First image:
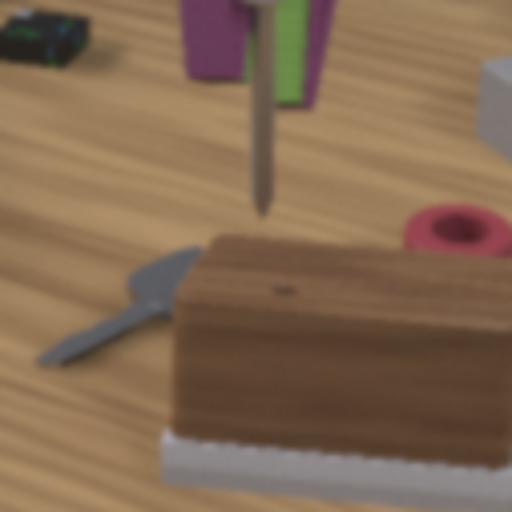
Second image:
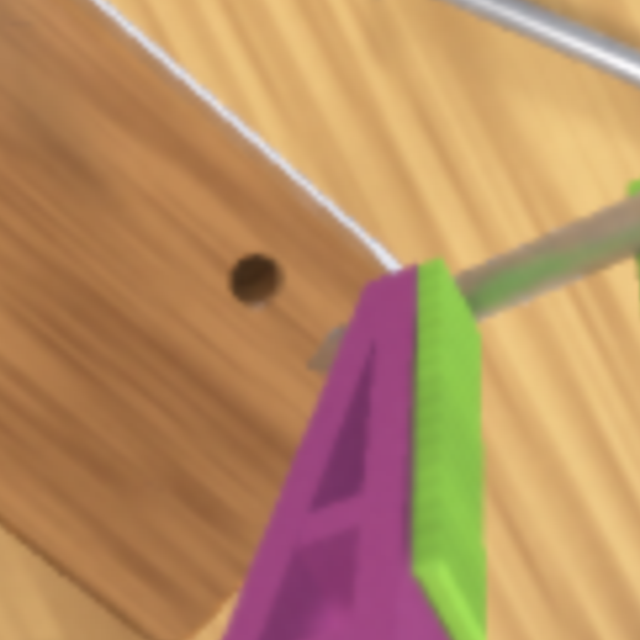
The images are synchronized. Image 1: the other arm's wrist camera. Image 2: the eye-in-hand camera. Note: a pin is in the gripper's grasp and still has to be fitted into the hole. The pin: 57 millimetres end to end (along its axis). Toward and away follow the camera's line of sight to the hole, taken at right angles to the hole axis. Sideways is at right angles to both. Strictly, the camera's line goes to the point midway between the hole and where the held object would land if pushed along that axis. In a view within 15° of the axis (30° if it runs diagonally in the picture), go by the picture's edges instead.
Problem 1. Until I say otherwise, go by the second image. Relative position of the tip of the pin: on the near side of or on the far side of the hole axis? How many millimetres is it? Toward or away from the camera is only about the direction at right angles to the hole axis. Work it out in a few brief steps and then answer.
The second image: tip at [309, 366], hole at [254, 280]
The first image: tip at [262, 218], hole at [286, 289]
Let g be the gap along the axis, d the offset away from the second image's camera, and s the offset to the right in the second image
s ≈ 0.1 mm
In the second image it looks 8.9 mm out along the axis: 0.32 g + 0.95 d = 8.9
In the first image it looks 12.4 mm out along the axis: 0.94 g + 0.14 d - 0.31 s = 12.4
Solving: g = 12.5 mm, d = 5.2 mm
=> far side, 5.2 mm

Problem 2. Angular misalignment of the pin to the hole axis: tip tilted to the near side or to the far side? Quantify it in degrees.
far side, 14 deg

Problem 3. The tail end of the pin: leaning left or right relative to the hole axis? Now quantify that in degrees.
right, 31 deg
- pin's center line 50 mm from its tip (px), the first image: [262, 13]
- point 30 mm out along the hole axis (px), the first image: [294, 127]
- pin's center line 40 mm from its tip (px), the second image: [569, 253]
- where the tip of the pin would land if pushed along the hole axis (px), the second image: [284, 325]
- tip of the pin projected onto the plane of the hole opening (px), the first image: [259, 284]

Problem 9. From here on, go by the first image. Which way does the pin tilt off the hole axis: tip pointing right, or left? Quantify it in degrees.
right, 1 deg
